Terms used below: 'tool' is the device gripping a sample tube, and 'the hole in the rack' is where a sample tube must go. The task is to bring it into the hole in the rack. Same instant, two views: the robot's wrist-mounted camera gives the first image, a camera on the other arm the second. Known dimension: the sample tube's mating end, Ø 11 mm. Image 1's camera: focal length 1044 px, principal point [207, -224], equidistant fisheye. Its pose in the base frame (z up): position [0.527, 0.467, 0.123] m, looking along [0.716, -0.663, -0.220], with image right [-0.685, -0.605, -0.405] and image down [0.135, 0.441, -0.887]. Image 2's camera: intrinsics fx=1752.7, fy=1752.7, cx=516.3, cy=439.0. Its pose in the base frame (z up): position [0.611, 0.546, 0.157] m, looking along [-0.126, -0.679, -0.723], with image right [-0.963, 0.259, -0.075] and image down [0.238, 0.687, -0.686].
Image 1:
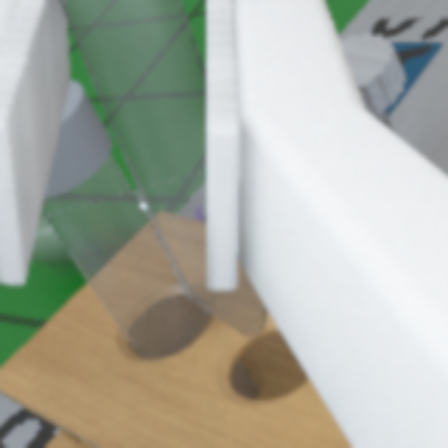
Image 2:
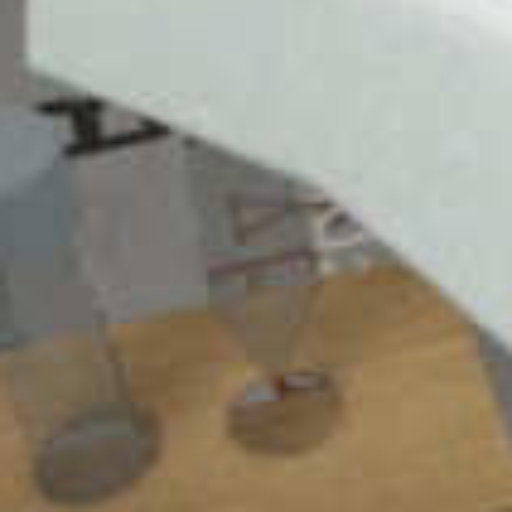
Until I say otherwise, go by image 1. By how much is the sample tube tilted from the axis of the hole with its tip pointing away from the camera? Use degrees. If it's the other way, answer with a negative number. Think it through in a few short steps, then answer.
Tip at [252, 329]
30 mm back along its center line: [172, 133]
If it were straight, that would be at [141, 141]
The difference has a component of 6.6 px closer to the camera
At about 4.7 px/mm, that's 6.6 / 4.7 = 1.4 mm
Its back end leans asin(1.4 / 30) = 3° that way, so its tip points farther from the camera
Answer: 3
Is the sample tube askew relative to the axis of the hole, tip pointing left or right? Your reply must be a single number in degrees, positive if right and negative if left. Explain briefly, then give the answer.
Tip at [252, 329]
30 mm back along its center line: [172, 133]
If it were straight, that would be at [141, 141]
The difference has a component of 31.0 px right
At about 9.65 px/mm, that's 31.0 / 9.65 = 3.2 mm
Its back end leans asin(3.2 / 30) = 6° that way, so its tip points left
Answer: -6
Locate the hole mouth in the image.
[272, 358]
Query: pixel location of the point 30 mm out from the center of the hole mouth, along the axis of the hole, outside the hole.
[165, 182]
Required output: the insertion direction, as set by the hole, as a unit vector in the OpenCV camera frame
[0.41, 0.89, 0.22]
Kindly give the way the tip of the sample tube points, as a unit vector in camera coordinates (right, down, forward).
[0.30, 0.92, 0.24]
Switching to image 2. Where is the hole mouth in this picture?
[284, 407]
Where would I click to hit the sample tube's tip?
[272, 366]
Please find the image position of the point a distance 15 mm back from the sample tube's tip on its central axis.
[257, 238]
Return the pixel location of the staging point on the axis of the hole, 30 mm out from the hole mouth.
[225, 167]
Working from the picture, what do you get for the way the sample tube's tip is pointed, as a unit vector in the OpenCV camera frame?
[0.00, 0.75, 0.66]
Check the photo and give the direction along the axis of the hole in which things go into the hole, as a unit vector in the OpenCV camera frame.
[0.07, 0.69, 0.72]
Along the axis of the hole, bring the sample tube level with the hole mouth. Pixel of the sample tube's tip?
[282, 407]
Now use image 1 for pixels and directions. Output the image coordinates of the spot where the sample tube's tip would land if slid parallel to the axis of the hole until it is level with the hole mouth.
[271, 358]
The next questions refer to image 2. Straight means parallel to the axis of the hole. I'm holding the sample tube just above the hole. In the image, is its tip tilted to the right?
No
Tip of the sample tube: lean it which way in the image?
Right
